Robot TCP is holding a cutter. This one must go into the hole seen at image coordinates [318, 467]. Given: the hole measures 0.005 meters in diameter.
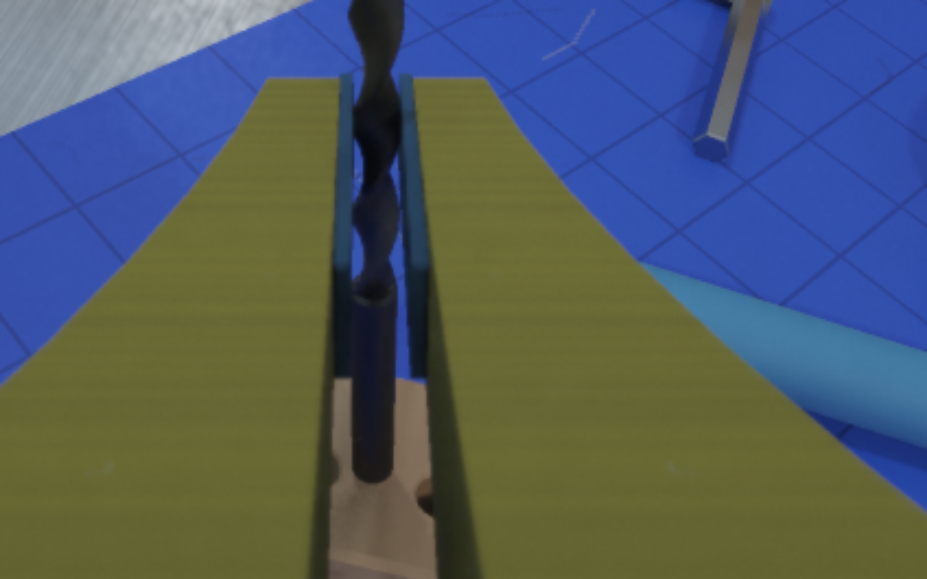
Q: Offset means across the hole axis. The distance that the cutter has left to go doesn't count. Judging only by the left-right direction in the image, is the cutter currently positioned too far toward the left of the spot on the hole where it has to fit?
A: No

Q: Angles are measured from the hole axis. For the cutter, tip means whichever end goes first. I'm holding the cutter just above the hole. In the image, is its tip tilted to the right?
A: Yes

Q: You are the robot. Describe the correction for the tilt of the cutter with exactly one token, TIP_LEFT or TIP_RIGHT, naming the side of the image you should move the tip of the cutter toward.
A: TIP_LEFT
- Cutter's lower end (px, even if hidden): (372, 467)
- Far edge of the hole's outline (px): (323, 448)
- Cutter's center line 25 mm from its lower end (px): (373, 323)
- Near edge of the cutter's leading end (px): (368, 482)
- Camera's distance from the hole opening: 15.4 cm
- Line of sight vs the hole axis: 31 deg
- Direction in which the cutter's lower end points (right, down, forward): [0.00, 0.77, 0.64]
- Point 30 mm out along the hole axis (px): (359, 301)
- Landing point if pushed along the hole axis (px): (370, 474)
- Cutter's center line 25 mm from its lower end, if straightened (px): (412, 332)
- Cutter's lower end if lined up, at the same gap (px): (320, 460)
